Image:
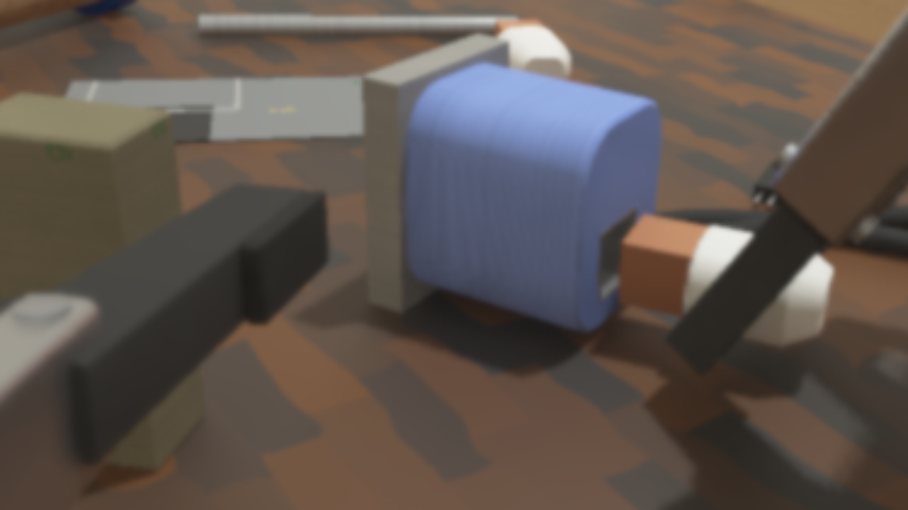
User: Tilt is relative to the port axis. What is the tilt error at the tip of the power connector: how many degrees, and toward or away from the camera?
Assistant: 7° toward the camera
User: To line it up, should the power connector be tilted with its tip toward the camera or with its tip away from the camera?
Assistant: Tilt it 7° with its tip away from the camera.
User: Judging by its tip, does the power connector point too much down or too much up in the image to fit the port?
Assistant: down
